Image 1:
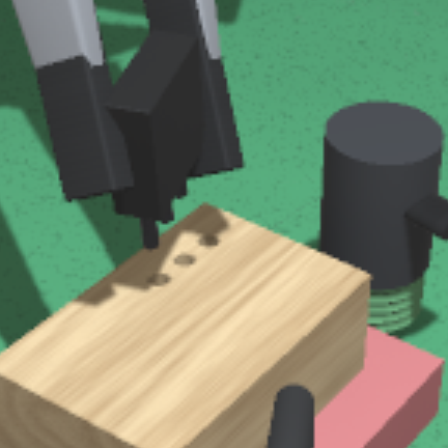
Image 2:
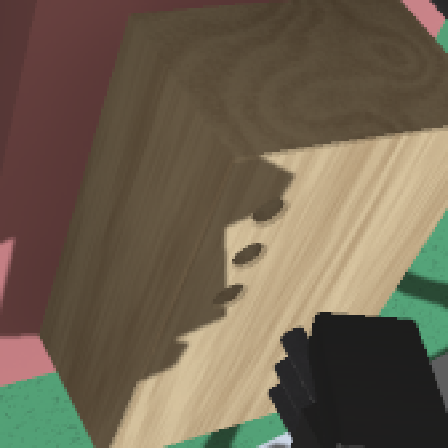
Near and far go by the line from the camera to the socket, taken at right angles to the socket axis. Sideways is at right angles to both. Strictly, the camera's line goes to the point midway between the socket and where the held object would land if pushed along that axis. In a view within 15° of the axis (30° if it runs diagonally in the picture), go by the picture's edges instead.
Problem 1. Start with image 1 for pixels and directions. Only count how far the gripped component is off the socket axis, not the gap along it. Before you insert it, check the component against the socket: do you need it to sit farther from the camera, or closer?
Farther
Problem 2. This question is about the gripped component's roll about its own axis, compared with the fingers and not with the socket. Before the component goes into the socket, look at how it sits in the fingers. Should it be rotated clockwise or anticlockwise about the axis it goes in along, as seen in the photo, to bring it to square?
It should be rotated clockwise.
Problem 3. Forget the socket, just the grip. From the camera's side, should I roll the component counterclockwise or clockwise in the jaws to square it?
clockwise
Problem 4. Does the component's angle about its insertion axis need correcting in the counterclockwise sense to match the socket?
No.
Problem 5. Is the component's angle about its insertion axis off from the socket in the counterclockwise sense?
Yes.
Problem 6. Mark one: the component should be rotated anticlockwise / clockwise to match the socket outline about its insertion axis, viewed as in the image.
clockwise
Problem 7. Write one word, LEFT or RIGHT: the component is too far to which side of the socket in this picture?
LEFT
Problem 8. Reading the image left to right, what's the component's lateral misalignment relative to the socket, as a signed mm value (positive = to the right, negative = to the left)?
-3.3 mm
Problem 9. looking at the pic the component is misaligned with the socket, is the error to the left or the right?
to the left
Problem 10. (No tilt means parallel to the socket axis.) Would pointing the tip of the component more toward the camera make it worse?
No
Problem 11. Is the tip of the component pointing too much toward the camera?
No
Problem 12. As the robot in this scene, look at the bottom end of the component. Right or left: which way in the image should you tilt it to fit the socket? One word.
left
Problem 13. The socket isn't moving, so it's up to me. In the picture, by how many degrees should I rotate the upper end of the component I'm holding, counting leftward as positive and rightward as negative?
-3°
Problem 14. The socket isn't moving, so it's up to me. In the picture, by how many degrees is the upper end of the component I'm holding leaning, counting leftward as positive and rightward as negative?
3°
